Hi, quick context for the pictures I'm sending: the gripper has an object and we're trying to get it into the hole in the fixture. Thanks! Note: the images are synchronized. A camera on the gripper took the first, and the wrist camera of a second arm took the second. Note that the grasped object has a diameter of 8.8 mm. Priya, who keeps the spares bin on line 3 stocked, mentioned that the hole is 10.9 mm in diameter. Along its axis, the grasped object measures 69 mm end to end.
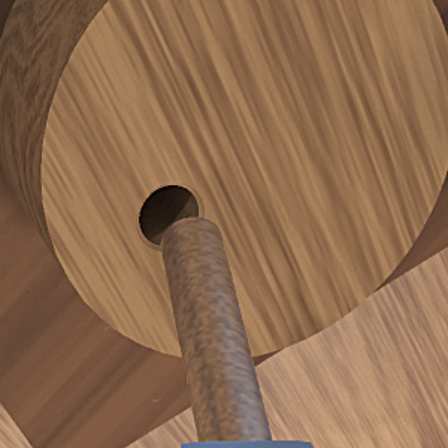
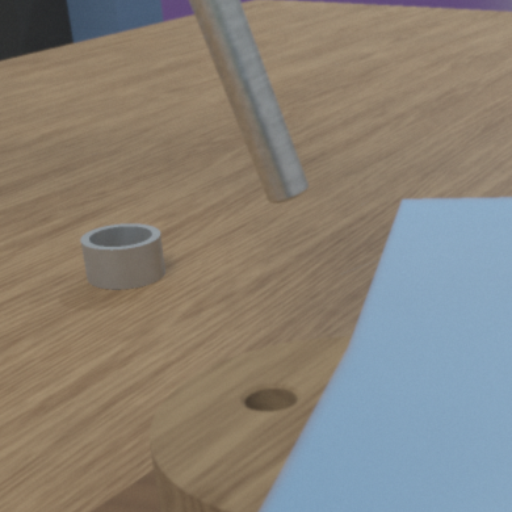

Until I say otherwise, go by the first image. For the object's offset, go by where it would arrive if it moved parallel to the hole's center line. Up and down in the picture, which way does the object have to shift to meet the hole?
Down
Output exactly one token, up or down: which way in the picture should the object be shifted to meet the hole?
down
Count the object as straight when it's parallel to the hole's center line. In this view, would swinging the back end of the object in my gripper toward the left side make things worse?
Yes
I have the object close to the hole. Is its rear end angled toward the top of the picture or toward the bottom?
Bottom
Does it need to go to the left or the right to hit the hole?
right
